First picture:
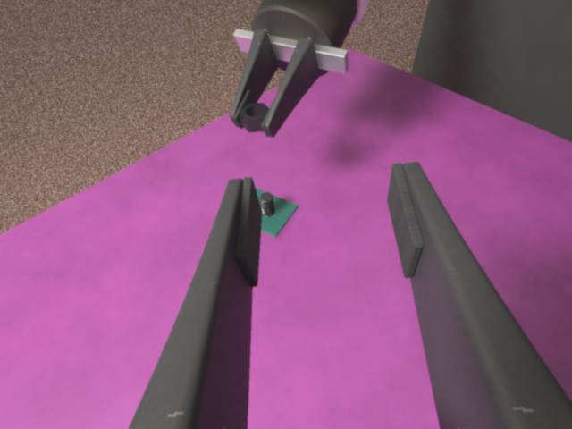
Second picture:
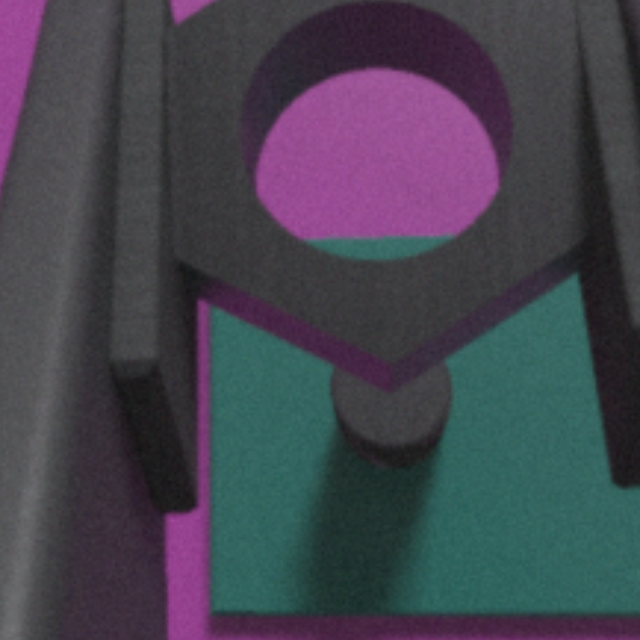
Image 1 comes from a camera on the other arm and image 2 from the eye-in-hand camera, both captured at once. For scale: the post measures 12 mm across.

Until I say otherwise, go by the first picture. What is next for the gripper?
It's lined up and straight, so push it straight on.
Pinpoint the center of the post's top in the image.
x=266, y=196
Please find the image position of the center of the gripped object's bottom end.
x=256, y=123
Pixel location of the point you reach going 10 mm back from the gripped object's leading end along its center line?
x=255, y=111
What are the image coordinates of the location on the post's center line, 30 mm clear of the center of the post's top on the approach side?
x=263, y=171
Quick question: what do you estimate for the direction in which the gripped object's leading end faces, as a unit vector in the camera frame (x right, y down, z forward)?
[0.06, 0.62, 0.78]
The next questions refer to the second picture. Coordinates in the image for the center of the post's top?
x=390, y=387
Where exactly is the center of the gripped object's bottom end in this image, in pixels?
x=376, y=184
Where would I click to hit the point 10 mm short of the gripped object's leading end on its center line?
x=375, y=128
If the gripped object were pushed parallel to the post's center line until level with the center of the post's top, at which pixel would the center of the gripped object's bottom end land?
x=389, y=388
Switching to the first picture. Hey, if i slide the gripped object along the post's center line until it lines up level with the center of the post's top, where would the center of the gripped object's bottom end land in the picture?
x=266, y=196
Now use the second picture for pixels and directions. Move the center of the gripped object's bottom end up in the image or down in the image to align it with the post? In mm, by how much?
0.1 mm up
